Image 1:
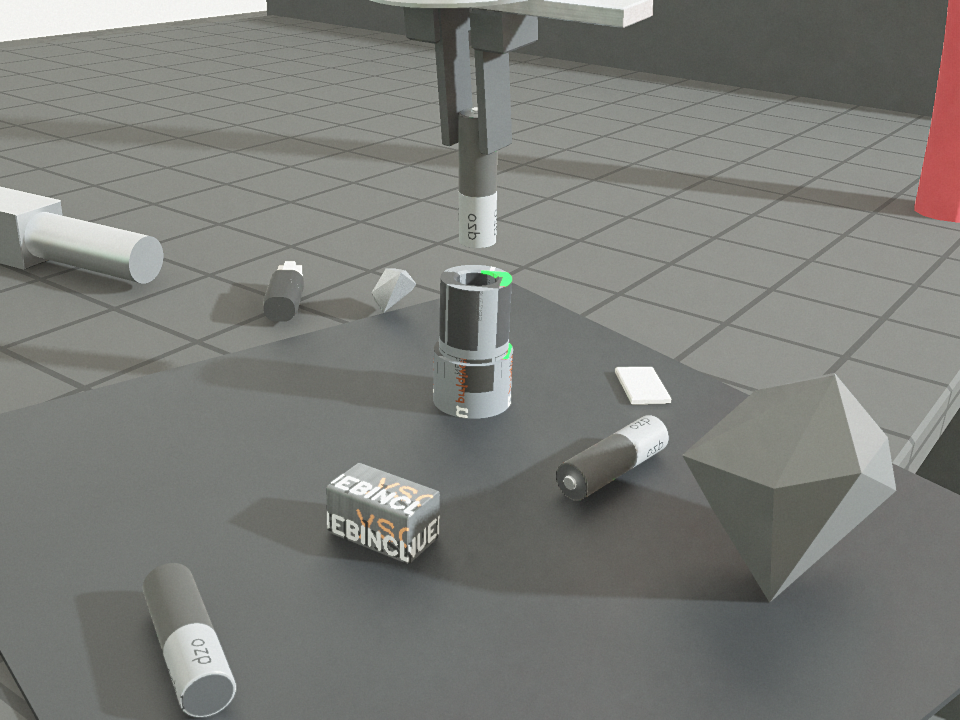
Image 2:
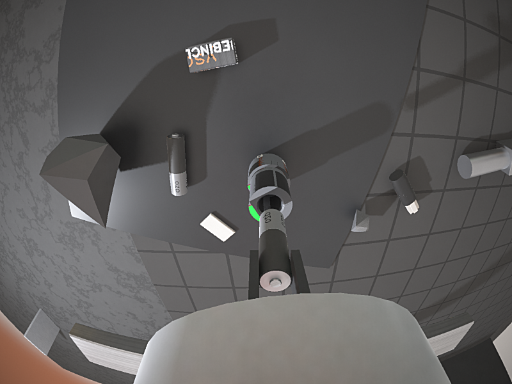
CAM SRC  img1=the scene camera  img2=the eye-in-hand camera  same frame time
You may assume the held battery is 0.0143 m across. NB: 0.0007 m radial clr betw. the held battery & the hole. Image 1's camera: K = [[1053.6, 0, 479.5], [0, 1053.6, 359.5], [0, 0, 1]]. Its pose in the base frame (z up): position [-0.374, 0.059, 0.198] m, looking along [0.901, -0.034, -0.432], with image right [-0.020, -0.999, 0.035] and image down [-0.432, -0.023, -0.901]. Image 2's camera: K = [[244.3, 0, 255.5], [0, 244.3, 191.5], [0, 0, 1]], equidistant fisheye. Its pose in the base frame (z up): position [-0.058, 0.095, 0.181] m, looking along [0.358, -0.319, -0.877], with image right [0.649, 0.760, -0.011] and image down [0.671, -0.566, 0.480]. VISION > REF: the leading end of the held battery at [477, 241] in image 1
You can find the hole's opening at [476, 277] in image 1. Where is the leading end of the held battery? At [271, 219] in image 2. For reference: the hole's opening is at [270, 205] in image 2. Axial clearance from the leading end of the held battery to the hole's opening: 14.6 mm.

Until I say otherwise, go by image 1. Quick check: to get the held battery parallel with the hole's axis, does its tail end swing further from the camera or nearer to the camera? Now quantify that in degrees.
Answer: 3° further
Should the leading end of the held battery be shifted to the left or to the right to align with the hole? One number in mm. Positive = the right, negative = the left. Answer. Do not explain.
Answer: 0.0
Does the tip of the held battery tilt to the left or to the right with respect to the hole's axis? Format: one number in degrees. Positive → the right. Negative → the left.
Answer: +2
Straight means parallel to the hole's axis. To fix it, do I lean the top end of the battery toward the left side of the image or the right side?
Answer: Right side
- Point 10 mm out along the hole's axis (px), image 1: [477, 253]
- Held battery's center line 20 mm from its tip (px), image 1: [477, 191]
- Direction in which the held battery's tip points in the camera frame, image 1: [-0.01, 0.88, 0.48]
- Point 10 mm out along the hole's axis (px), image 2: [271, 214]
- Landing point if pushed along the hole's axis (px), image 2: [270, 206]
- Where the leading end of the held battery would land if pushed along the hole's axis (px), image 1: [476, 277]
